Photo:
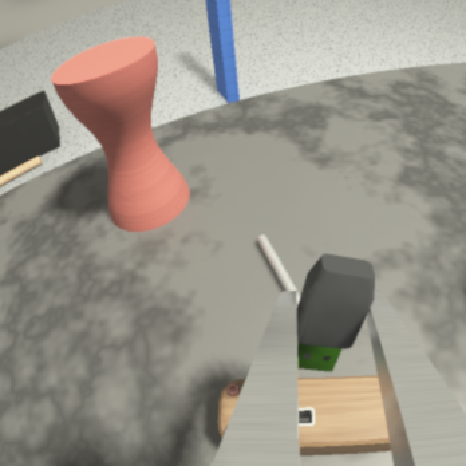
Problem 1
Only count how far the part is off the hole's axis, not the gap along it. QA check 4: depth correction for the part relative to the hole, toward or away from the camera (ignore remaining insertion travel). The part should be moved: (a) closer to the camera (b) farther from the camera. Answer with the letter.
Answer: a

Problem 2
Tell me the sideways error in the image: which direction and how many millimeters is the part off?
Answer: Right, 4 mm

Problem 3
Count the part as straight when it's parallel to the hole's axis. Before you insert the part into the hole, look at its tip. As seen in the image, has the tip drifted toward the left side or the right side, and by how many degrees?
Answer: The left side, 12 degrees

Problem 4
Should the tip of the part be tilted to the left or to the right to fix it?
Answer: The tip should be tilted to the right.

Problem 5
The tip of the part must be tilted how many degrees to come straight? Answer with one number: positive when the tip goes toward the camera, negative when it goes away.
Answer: -17°

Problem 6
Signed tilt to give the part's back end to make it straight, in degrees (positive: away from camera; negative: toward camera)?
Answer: -17°

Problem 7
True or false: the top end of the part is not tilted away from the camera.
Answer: False
